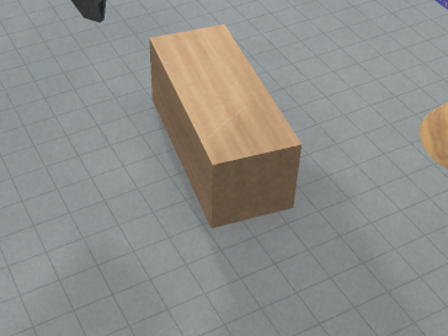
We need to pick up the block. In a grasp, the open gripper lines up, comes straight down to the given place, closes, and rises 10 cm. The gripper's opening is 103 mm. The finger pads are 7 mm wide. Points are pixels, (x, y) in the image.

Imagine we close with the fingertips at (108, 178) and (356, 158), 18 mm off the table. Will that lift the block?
Yes
